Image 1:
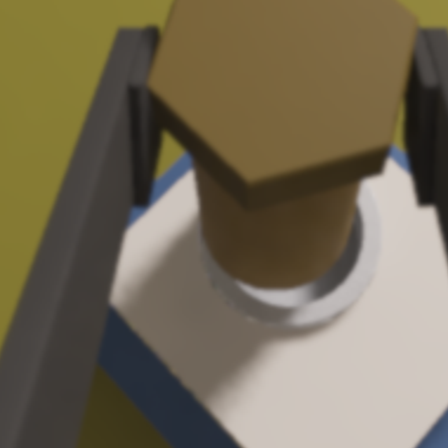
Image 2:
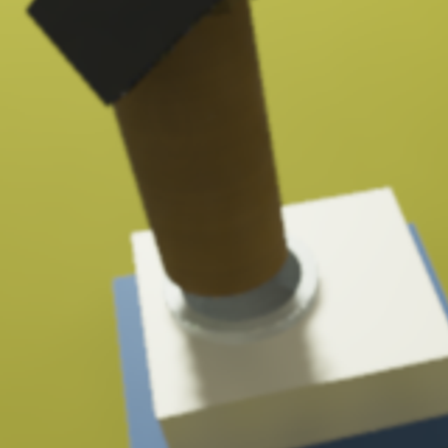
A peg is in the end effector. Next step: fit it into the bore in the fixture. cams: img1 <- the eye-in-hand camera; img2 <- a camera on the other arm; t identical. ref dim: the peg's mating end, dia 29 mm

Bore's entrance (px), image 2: (240,275)
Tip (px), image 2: (226,258)
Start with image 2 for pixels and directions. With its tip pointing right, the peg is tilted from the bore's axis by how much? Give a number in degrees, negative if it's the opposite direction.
+1
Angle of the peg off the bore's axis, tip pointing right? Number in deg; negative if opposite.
+1
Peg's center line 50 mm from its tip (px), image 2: (179,54)
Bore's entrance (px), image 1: (290,229)
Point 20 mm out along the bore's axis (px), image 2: (228,209)
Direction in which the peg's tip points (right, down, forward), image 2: [0.03, 0.66, 0.75]
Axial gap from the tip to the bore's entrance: 0.0077 m
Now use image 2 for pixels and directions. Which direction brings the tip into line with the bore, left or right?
Right
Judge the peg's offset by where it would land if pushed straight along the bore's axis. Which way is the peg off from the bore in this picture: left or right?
left
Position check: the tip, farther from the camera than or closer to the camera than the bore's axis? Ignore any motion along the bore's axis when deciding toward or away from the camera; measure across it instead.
Closer
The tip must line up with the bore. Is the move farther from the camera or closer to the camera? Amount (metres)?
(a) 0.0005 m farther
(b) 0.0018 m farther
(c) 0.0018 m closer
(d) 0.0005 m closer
b
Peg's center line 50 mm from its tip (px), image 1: (280,121)
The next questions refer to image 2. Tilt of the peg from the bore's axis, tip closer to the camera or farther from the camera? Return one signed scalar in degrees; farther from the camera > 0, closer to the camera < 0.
-2
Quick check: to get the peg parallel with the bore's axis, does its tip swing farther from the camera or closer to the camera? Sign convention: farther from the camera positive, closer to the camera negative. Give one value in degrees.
+2
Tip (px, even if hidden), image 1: (275,216)
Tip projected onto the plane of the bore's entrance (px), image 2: (231,282)
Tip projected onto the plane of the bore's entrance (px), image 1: (275,226)
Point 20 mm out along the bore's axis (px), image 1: (291,202)
